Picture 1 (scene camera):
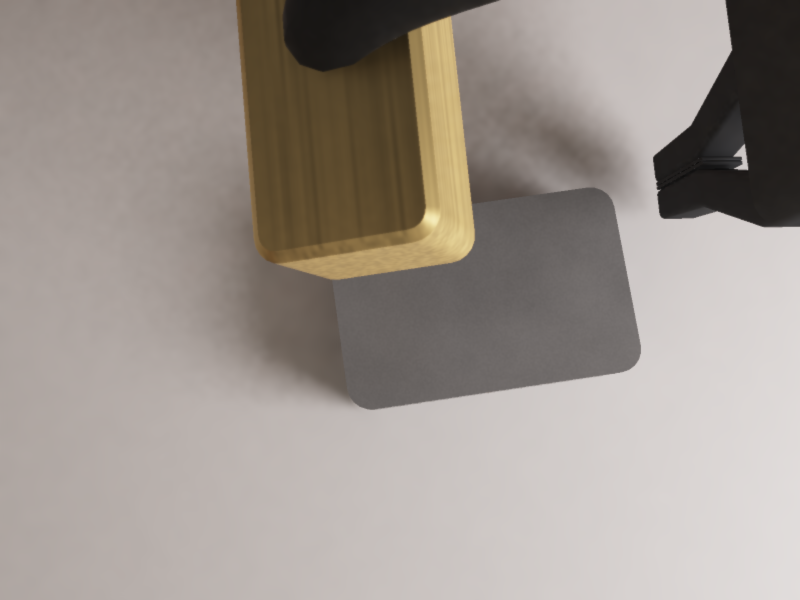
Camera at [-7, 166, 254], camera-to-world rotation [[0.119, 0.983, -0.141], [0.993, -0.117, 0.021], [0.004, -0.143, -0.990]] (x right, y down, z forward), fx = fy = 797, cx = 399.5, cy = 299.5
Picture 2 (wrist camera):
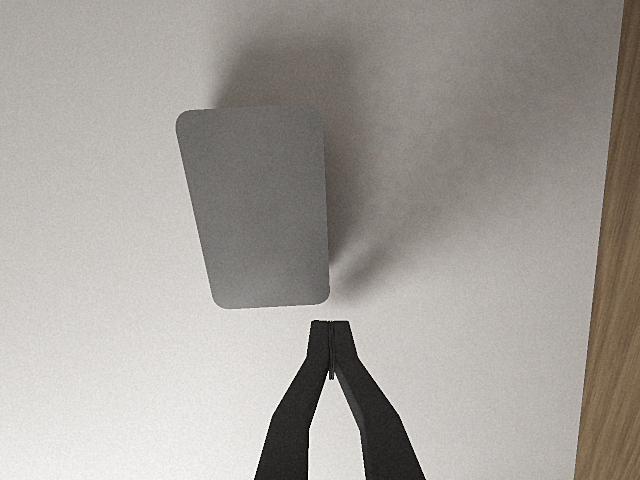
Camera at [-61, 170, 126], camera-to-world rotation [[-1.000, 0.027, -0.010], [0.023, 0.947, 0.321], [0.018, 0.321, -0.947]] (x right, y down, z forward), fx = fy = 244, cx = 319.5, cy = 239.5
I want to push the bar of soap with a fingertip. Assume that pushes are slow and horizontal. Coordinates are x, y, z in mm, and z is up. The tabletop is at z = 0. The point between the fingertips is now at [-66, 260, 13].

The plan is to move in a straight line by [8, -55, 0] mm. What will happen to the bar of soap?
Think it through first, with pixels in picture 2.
The push goes from [329, 328] to [311, 234].
In picture 2, it goes mostly up.
The center of mass is at [267, 213].
The push's line passes right of the center of mass.
Pushing up, right of the center of mass, turns it counterclockwise.
Answer: It slides, and turns counterclockwise by about 15° (seen from above).
